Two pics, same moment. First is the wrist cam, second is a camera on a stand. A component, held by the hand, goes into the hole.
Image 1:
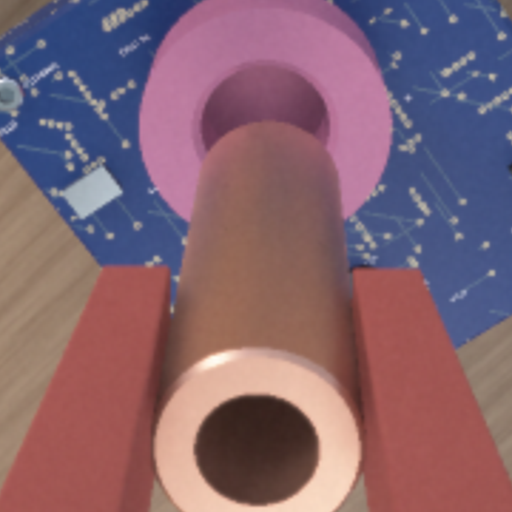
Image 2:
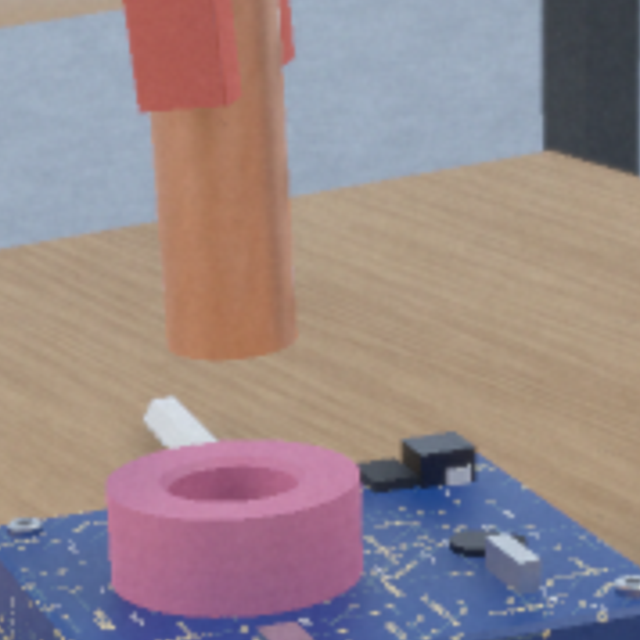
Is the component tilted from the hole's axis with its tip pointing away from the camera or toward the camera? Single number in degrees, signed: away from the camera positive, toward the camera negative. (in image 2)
1
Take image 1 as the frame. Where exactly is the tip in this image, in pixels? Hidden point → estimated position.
(268, 189)
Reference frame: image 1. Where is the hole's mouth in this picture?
(265, 130)
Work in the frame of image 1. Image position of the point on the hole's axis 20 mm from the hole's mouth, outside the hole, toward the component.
(265, 189)
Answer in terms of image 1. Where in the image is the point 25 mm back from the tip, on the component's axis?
(264, 284)
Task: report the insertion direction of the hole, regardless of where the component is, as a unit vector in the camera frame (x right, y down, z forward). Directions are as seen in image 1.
[-0.01, -0.25, 0.97]
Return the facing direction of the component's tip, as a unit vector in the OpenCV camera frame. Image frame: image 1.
[0.01, -0.23, 0.97]
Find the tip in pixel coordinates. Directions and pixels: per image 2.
(232, 341)
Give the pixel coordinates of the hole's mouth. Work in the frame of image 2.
(232, 478)
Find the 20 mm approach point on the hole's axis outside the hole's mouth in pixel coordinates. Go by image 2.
(225, 327)
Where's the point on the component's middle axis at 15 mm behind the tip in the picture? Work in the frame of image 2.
(224, 225)
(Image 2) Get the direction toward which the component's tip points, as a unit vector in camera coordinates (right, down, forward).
[0.09, 0.90, 0.42]
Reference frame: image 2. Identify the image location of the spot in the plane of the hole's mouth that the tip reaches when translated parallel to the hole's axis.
(238, 477)
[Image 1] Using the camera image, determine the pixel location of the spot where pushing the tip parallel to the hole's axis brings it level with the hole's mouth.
(268, 135)
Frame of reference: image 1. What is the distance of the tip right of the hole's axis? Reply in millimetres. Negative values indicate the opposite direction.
0.4
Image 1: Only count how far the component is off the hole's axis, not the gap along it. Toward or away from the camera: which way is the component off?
Away from the camera
